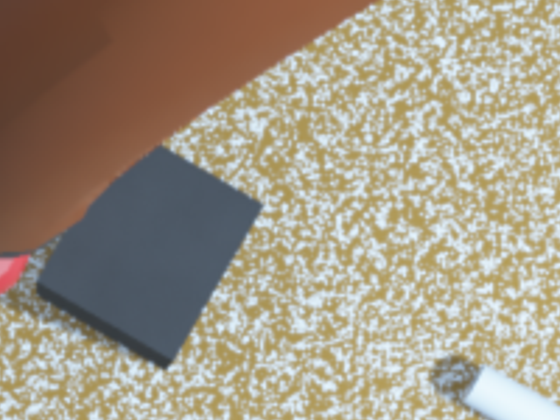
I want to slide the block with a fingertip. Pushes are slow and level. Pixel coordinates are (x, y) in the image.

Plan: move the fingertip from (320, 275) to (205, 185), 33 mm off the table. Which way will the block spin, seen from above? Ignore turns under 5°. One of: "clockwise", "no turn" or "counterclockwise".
counterclockwise
